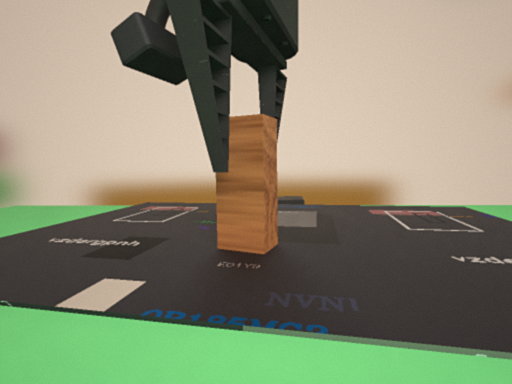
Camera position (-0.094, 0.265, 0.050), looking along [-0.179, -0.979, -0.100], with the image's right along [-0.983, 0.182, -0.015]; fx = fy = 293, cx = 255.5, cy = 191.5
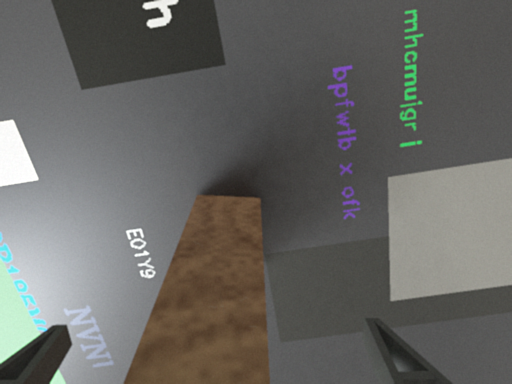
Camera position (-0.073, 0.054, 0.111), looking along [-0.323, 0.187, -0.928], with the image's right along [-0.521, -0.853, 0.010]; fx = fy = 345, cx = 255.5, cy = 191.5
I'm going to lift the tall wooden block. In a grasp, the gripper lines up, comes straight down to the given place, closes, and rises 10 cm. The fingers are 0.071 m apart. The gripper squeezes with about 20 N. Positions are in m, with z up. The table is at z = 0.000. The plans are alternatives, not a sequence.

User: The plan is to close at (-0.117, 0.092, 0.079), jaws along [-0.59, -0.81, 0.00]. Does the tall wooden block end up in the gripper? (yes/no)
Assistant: no

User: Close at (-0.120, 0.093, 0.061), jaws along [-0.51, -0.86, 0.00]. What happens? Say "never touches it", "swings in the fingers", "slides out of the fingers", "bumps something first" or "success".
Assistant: success

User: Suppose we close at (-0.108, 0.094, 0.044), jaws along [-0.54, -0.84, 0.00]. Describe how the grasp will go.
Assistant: It's held firmly, and lifts cleanly.

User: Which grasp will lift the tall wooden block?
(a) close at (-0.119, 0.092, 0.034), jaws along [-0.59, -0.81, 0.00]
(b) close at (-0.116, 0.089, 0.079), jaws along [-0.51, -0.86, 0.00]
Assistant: (a)

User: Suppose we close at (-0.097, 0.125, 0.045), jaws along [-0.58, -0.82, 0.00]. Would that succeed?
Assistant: No.

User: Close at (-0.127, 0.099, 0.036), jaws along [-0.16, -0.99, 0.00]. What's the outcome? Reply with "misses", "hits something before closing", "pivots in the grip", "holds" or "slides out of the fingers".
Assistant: holds

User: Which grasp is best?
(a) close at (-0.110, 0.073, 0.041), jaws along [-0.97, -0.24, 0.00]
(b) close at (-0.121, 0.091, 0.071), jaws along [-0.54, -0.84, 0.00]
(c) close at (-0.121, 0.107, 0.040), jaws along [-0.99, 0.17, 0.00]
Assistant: (b)

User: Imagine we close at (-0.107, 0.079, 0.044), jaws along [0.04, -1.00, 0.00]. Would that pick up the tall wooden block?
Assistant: No.
